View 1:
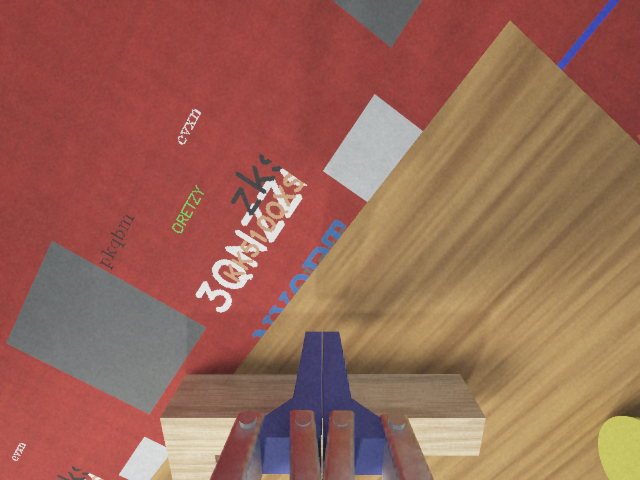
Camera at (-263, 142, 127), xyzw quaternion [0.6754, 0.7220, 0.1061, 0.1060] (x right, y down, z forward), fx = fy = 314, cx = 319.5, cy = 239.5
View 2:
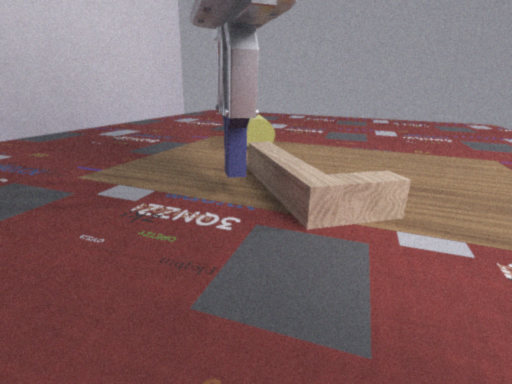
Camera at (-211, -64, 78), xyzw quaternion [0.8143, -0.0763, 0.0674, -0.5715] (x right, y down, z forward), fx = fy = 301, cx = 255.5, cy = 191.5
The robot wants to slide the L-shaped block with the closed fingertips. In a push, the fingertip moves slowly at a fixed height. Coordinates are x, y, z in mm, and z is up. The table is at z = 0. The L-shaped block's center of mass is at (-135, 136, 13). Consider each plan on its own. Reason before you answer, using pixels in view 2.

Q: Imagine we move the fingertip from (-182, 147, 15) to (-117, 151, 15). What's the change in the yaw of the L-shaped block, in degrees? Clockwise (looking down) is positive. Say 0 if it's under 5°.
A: Center of mass: (300, 179)
Path: (235, 174) to (315, 170)
Looking along the push, its line passes 14 mm left of the center of mass.
Pushing on the left turns it clockwise.
Answer: 25

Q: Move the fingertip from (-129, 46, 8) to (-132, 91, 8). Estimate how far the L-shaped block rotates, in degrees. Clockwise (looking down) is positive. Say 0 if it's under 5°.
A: Center of mass: (300, 179)
Path: (376, 243) to (329, 207)
Looking along the push, its line passes 1 mm left of the center of mass.
That leaves almost no lever to turn it.
Answer: 0

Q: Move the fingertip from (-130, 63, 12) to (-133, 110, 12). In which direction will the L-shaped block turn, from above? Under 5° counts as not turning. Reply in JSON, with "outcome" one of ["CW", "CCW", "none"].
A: Center of mass: (300, 179)
Path: (357, 221) to (316, 191)
The line of the push goes through the center of mass.
That leaves almost no lever to turn it.
Answer: {"outcome": "none"}

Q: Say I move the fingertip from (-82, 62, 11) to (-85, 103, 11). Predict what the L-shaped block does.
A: Center of mass: (300, 179)
Path: (437, 218) to (387, 193)
Looking along the push, its line passes 47 mm right of the center of mass.
Pushing on the right turns it counterclockwise.
Answer: It slides, and turns counterclockwise by about 10° (seen from above).

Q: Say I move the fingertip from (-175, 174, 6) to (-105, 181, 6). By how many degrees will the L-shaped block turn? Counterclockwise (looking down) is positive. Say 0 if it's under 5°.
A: Center of mass: (300, 179)
Path: (238, 175) to (314, 170)
Looking along the push, its line passes 42 mm left of the center of mass.
Pushing on the left turns it clockwise.
Answer: -39
